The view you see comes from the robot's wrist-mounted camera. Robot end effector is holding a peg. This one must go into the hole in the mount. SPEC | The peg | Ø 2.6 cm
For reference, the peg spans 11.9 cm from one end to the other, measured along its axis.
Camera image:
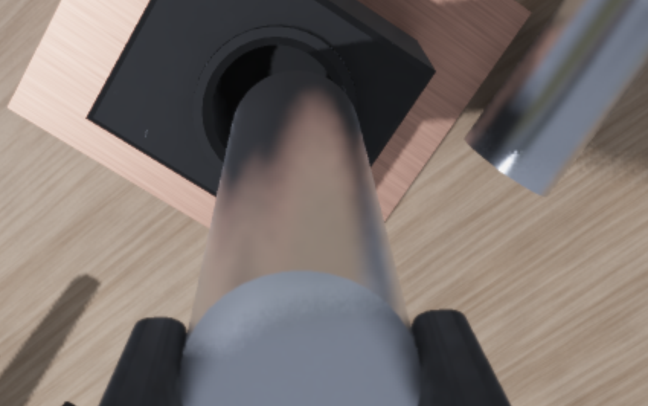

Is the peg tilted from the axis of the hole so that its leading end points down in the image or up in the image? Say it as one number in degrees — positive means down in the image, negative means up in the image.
1
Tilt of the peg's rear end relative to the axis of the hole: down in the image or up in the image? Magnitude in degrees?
1° up
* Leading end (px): (295, 136)
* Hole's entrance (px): (274, 112)
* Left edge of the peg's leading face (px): (231, 135)
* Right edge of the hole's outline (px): (338, 113)
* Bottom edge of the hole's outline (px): (273, 175)
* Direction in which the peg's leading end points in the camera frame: [0.05, -0.44, 0.89]
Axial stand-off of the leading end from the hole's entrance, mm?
Can't tell exactly when looking along the axis: about 9 to 36 mm. A side view would settle it.
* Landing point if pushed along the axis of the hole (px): (294, 113)
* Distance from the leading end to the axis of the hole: 4.3 mm
